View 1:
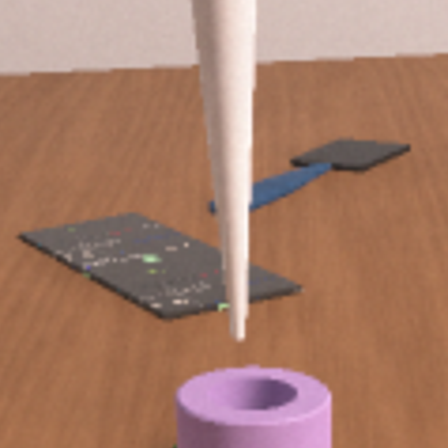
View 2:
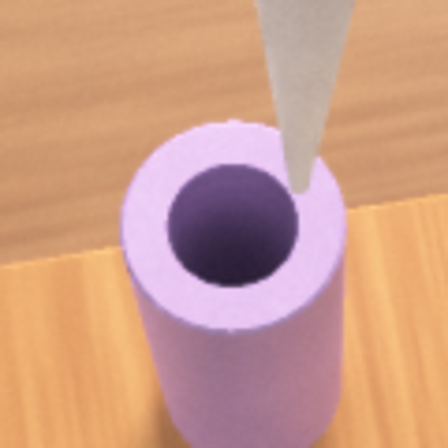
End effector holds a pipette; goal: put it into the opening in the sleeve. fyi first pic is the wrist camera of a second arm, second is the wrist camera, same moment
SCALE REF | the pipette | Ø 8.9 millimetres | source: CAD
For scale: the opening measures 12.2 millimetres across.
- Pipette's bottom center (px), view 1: x=238, y=337
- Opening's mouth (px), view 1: x=252, y=393
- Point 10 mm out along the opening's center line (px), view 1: x=249, y=324
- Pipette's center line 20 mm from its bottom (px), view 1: x=231, y=190
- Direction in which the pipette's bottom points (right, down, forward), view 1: [0.10, 0.95, 0.28]
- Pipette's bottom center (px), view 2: x=299, y=185
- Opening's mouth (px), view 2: x=232, y=225
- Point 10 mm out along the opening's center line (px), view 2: x=227, y=186
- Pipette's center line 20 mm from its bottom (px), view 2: x=302, y=95
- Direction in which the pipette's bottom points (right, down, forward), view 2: [-0.05, 0.32, 0.95]
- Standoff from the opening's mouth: 10.3 mm
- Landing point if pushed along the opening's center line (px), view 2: x=300, y=225
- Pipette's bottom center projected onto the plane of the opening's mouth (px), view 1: x=240, y=410

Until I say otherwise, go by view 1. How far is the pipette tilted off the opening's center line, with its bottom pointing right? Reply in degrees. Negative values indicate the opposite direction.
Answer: 1

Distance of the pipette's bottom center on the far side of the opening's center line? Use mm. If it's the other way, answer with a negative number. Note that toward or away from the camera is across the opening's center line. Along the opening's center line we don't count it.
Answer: -6.1

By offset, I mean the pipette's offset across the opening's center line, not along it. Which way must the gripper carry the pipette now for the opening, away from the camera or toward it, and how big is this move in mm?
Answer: Away from the camera, 6.1 mm.

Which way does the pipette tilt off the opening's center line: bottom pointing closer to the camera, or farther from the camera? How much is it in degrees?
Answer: 1° farther

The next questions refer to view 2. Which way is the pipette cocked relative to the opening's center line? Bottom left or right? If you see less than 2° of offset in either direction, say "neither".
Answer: neither

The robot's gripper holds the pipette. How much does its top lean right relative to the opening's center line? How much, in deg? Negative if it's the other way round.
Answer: 1

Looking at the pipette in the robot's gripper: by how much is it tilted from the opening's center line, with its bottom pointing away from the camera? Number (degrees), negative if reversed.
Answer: 0

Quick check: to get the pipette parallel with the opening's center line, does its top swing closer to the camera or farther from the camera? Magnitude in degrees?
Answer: 0°
